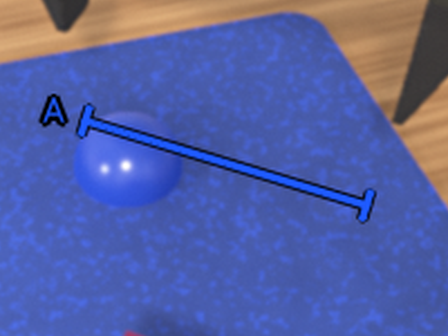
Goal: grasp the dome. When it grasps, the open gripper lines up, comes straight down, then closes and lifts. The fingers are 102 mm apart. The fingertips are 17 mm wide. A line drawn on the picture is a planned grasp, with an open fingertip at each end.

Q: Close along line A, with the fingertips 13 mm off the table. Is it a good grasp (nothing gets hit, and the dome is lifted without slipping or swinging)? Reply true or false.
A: false
